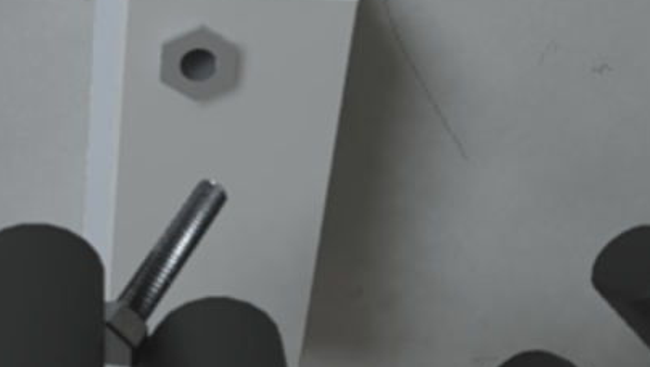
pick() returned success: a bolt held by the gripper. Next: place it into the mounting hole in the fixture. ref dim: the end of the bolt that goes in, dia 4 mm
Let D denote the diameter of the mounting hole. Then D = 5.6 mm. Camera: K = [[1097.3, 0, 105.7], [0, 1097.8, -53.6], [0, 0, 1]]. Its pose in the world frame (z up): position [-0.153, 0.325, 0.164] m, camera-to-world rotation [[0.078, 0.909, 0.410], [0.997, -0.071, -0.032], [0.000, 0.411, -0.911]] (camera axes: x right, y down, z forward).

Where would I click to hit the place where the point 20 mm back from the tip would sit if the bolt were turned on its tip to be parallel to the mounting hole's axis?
(230,315)
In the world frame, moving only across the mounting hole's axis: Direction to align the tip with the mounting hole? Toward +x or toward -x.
+x
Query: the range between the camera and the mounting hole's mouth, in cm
15.9 cm
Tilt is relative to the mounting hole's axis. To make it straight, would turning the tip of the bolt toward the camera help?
No
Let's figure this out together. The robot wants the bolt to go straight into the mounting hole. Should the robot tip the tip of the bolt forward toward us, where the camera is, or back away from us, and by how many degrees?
Back away from us, 5 degrees.
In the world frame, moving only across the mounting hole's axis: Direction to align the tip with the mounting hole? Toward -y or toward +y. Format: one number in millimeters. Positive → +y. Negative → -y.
+0.7
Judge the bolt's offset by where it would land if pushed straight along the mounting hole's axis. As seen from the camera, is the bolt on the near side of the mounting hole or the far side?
near
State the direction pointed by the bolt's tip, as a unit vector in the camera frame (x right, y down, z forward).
[0.51, -0.49, 0.70]
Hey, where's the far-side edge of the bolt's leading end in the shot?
(215,204)
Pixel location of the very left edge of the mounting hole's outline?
(179,67)
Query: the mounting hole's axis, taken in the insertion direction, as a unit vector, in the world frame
[0.00, 0.00, -1.00]
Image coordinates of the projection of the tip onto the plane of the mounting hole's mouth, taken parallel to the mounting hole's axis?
(192,53)
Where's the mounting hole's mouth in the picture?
(198,65)
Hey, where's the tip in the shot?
(212,191)
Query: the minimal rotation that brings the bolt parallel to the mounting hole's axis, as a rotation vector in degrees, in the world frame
[-32, -7, 0]
